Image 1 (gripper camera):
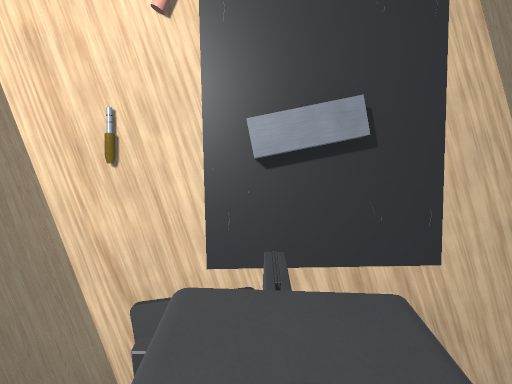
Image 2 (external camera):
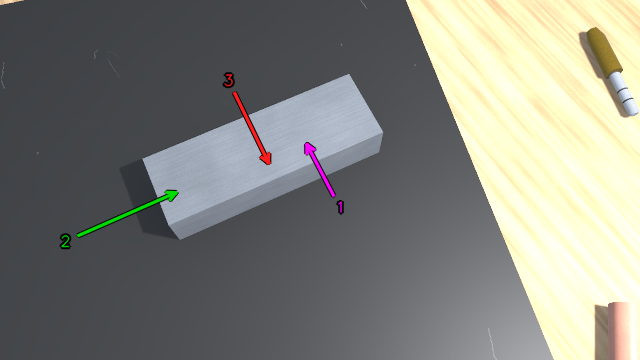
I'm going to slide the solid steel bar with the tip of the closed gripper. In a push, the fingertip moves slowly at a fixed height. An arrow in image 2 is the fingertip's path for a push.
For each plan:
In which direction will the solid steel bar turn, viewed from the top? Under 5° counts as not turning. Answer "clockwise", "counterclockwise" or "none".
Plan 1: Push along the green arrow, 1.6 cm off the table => none
